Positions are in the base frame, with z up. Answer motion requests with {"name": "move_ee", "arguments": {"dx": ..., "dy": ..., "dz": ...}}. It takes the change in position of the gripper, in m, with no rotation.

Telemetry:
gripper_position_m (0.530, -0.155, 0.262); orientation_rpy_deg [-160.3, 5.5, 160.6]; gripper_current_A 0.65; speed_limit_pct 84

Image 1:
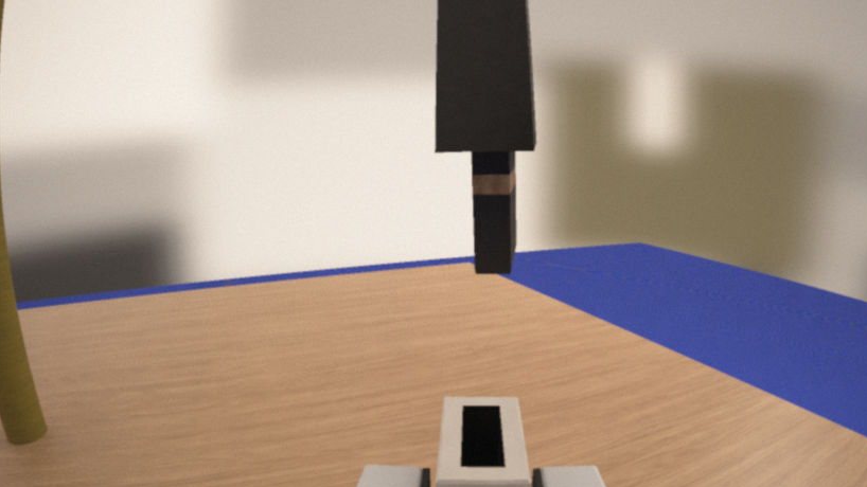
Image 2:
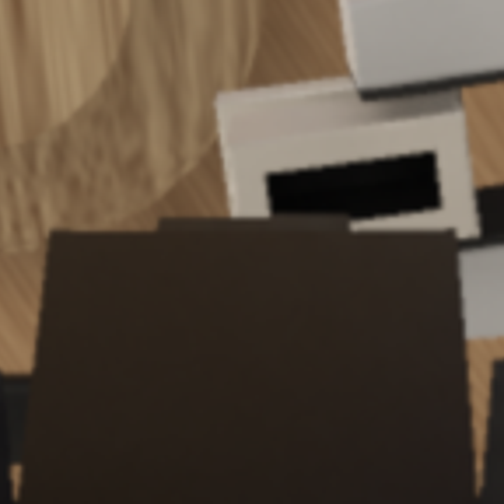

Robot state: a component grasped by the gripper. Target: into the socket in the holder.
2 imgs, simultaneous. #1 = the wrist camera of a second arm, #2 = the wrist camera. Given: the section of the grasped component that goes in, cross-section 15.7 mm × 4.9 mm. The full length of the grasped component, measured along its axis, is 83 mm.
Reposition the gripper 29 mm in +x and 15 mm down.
{"name": "move_ee", "arguments": {"dx": 0.029, "dy": 0.000, "dz": -0.015}}
